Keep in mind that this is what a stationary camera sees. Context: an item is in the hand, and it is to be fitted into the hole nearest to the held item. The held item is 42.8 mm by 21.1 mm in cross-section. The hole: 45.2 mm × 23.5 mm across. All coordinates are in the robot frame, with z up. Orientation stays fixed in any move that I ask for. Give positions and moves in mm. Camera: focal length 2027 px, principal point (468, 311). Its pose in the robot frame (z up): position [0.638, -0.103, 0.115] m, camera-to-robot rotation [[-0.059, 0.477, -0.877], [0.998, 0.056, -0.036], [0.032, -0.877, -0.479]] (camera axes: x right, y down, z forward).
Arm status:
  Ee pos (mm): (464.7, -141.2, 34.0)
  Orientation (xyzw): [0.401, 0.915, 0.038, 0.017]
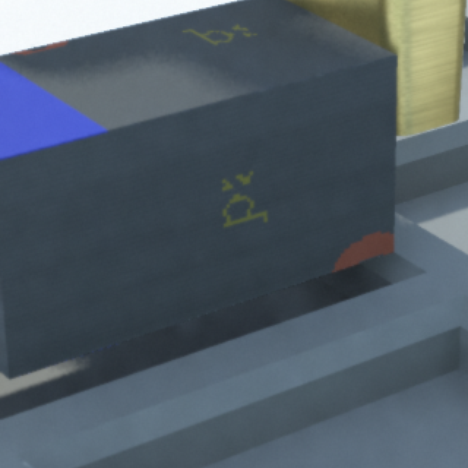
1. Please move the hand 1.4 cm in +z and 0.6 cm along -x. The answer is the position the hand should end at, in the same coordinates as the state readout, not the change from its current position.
(458.7, -141.2, 48.0)
